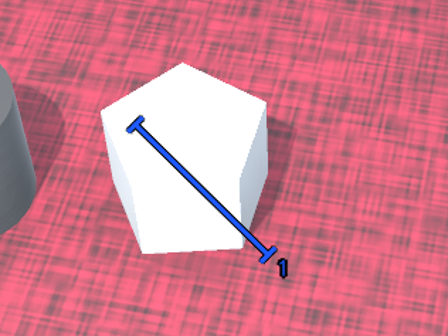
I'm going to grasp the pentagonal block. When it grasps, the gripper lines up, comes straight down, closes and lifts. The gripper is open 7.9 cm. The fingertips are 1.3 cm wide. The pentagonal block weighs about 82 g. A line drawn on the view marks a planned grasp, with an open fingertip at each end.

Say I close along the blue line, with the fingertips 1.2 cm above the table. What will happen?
It's held firmly, and lifts cleanly.
